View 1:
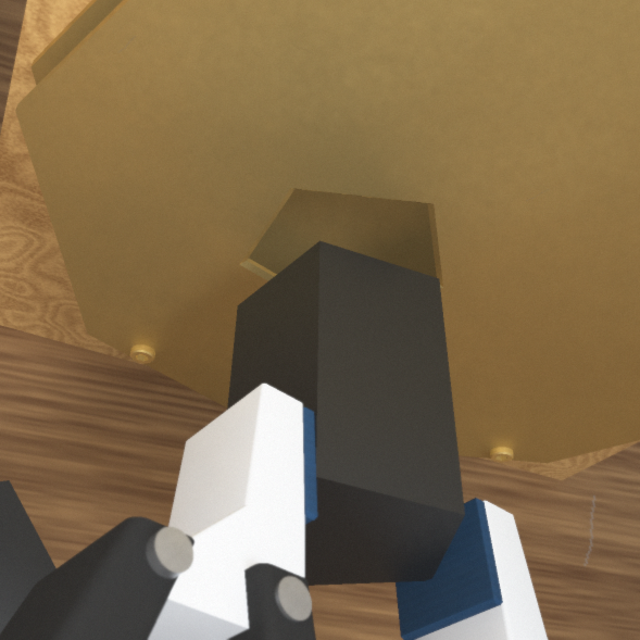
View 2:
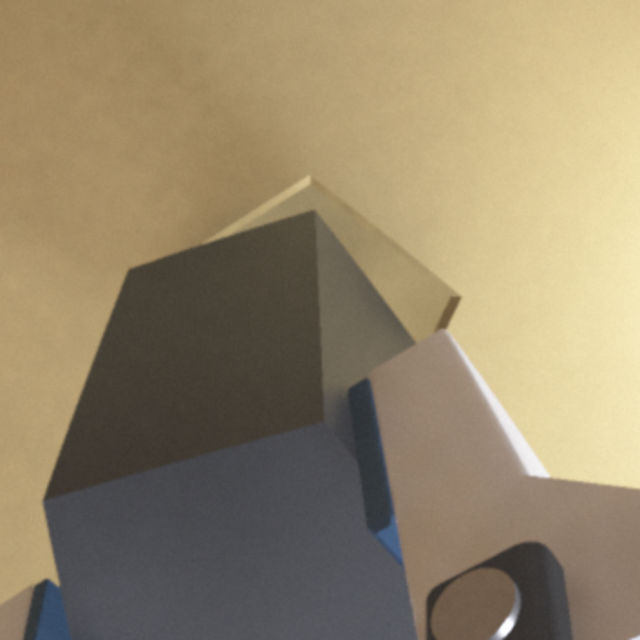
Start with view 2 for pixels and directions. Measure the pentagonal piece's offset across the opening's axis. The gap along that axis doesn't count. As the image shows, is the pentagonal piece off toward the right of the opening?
No
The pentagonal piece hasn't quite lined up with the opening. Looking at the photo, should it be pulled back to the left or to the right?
It should be pulled back to the right.
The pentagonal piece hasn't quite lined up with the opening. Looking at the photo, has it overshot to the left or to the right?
It has overshot to the left.
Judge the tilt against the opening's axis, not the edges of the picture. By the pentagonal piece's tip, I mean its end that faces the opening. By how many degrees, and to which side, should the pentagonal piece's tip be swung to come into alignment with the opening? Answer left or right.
7 degrees, right
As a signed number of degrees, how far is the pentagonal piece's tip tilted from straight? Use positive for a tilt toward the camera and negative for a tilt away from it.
+2°
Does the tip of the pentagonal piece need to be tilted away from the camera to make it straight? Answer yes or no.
yes
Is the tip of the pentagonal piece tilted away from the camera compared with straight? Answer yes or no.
no
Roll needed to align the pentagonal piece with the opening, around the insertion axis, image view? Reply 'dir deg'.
ccw 16
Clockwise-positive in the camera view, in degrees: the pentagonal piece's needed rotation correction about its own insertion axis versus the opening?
-16°
